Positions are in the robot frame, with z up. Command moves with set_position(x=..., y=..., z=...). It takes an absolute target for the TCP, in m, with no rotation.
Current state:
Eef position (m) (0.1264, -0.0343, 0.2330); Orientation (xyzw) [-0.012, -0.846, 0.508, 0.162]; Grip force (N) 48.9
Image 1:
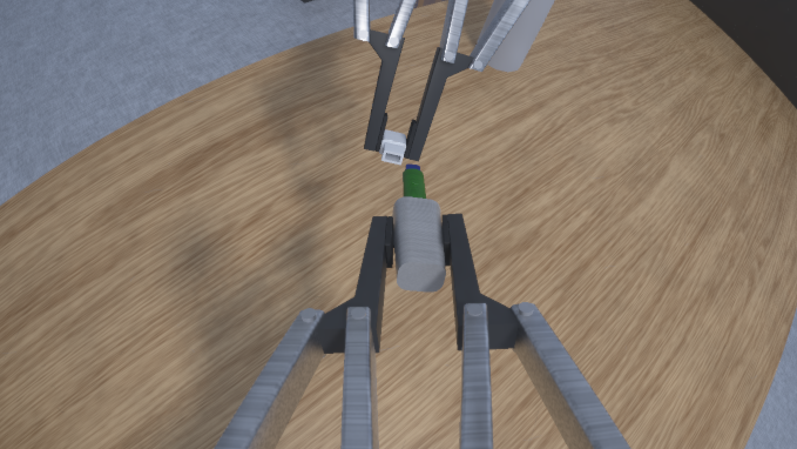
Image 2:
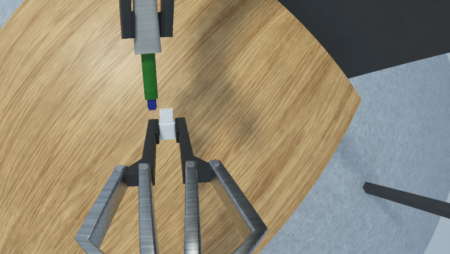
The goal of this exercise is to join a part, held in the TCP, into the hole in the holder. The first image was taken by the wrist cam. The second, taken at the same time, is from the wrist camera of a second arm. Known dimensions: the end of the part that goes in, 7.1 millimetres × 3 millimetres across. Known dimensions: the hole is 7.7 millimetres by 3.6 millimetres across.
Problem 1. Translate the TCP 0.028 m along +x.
set_position(x=0.1544, y=-0.0343, z=0.2330)
